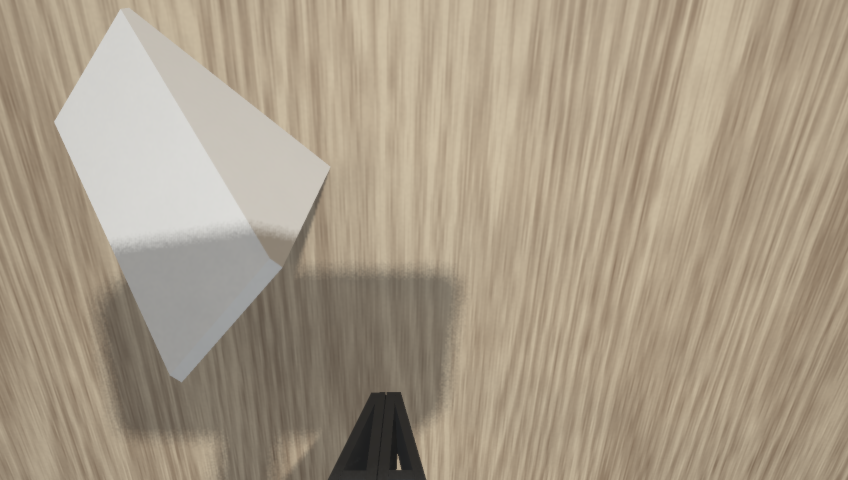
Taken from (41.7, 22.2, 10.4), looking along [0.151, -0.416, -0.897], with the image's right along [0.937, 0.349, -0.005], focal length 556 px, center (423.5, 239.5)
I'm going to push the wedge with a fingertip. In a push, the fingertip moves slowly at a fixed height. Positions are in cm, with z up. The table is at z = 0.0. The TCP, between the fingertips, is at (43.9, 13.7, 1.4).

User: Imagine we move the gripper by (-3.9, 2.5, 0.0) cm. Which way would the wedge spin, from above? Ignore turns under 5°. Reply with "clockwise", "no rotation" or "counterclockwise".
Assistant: clockwise
